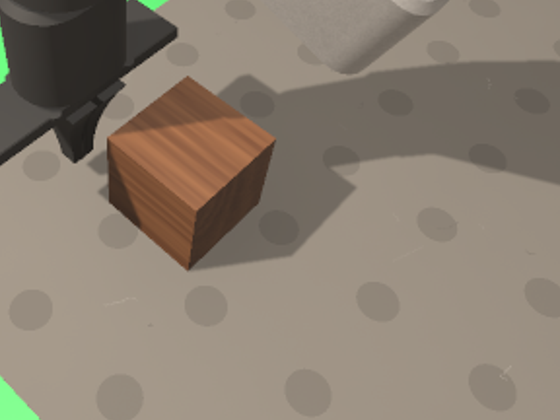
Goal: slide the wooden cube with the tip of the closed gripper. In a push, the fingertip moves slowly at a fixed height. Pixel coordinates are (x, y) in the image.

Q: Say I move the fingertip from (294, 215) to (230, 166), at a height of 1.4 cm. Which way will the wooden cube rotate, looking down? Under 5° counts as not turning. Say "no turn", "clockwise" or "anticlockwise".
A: anticlockwise
